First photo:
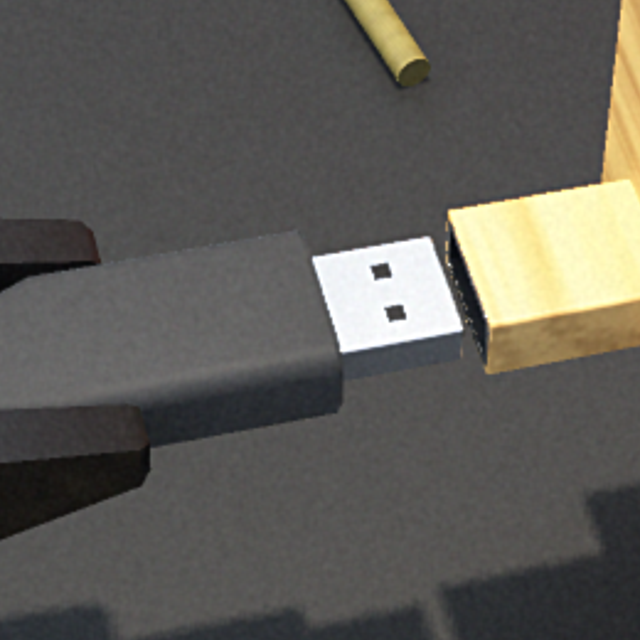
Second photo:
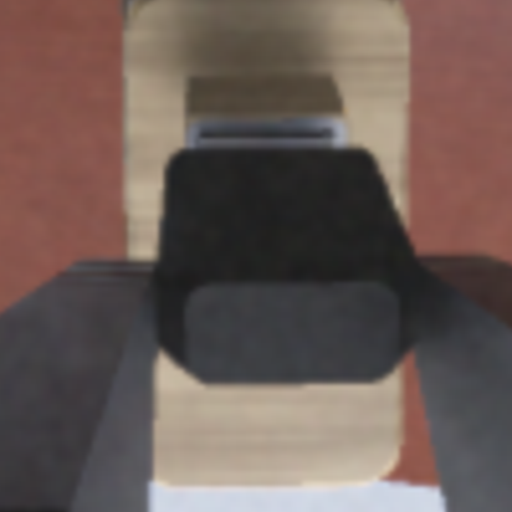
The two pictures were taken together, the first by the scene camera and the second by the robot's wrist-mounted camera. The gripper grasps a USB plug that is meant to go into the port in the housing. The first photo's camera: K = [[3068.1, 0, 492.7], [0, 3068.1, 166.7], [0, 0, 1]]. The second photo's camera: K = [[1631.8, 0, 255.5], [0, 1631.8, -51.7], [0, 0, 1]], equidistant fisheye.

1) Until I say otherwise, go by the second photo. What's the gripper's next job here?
It's lined up and straight, so push it straight in.
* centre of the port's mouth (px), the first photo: (467, 292)
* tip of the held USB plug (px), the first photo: (446, 297)
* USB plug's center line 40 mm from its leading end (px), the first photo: (22, 374)
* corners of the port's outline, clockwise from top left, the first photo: (451, 228), (487, 324), (484, 357), (449, 261)
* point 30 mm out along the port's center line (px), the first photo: (153, 350)
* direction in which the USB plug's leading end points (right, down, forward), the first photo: [0.96, -0.17, 0.23]
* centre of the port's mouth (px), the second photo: (267, 155)
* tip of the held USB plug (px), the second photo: (266, 161)
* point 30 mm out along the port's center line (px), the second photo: (281, 257)
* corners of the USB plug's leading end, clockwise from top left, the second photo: (198, 137), (334, 136), (333, 185), (198, 186)
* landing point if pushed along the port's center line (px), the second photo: (265, 155)
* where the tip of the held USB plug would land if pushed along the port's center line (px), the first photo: (468, 293)
